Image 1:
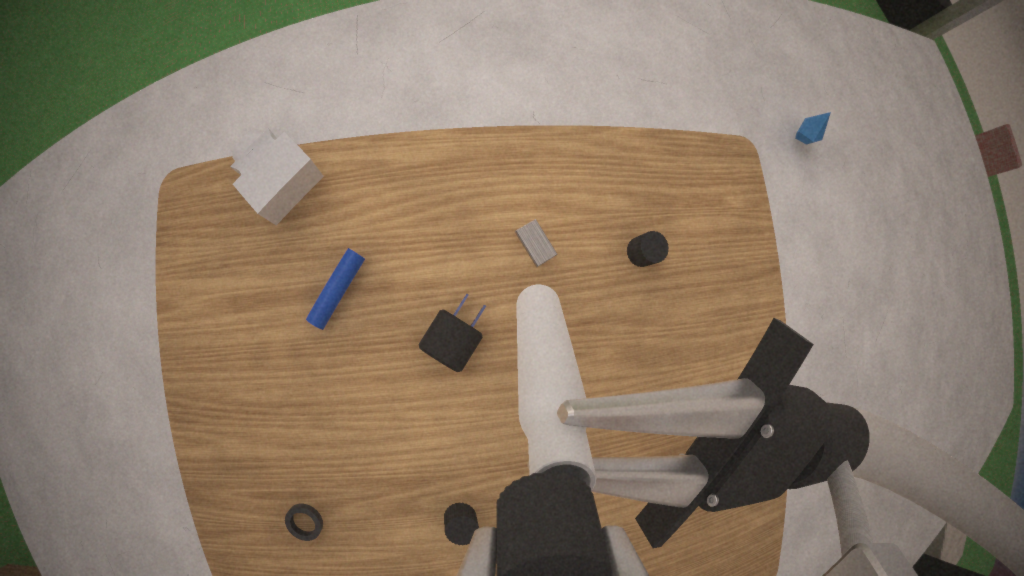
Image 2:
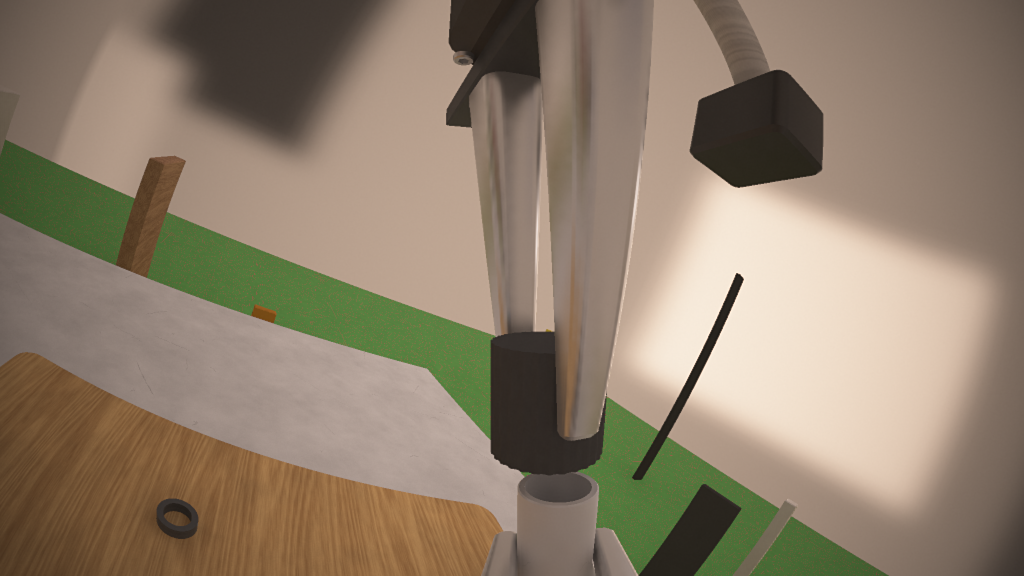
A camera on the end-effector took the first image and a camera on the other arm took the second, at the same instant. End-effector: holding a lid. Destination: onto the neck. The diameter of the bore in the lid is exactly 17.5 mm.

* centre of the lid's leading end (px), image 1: (545, 505)
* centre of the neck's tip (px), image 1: (563, 483)
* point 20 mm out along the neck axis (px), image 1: (572, 550)
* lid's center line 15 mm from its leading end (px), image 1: (551, 557)
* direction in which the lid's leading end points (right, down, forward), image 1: [-0.03, -0.33, 0.94]
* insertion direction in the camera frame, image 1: [0.00, -0.33, 0.94]
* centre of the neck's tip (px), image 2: (558, 485)
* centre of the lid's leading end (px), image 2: (546, 448)
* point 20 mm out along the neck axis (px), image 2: (561, 388)
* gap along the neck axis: 6.3 mm
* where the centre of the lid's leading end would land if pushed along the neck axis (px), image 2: (545, 476)
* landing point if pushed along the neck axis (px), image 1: (543, 485)
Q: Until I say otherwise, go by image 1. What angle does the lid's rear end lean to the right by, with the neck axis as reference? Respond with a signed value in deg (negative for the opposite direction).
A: 2
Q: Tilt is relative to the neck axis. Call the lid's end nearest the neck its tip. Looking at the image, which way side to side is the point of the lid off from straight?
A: Left
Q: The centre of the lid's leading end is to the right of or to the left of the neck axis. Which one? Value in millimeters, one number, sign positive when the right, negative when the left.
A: -4.7
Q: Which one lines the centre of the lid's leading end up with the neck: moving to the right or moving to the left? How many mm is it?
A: right, 4.7 mm
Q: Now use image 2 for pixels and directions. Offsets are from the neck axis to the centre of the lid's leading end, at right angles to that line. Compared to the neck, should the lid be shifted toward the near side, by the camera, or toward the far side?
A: Toward the near side, 3.9 mm.
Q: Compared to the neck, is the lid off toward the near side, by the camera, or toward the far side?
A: Toward the far side, 3.9 mm.
